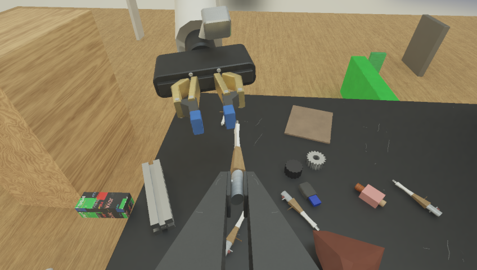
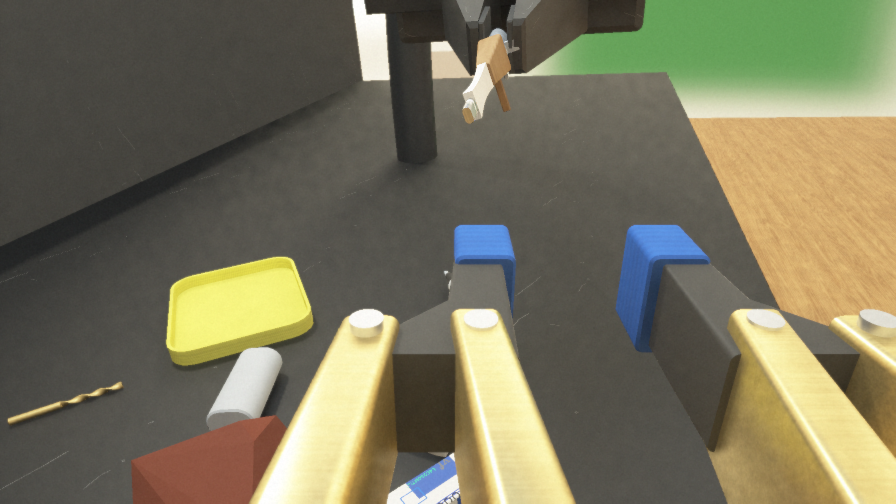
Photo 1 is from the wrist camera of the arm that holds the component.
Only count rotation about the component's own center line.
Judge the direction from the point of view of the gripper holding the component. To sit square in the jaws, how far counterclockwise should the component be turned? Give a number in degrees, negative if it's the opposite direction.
16
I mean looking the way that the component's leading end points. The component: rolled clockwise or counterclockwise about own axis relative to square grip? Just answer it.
Clockwise
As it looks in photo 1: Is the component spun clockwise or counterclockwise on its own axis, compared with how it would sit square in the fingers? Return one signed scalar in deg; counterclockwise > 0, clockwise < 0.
-16
